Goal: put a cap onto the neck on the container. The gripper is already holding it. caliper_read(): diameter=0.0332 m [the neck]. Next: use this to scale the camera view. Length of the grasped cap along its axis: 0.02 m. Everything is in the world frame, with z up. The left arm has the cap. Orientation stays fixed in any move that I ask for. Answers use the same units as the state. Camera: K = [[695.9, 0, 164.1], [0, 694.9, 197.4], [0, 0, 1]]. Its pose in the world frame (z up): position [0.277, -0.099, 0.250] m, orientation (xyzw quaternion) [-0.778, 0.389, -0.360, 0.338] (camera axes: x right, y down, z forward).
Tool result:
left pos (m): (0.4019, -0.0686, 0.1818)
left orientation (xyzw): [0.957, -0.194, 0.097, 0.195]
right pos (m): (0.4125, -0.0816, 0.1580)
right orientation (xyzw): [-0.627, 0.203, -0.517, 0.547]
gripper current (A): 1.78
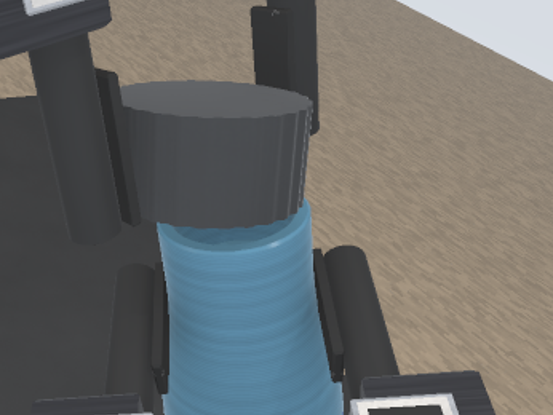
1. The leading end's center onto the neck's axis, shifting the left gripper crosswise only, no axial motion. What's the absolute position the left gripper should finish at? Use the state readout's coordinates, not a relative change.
(0.4072, -0.0716, 0.1839)
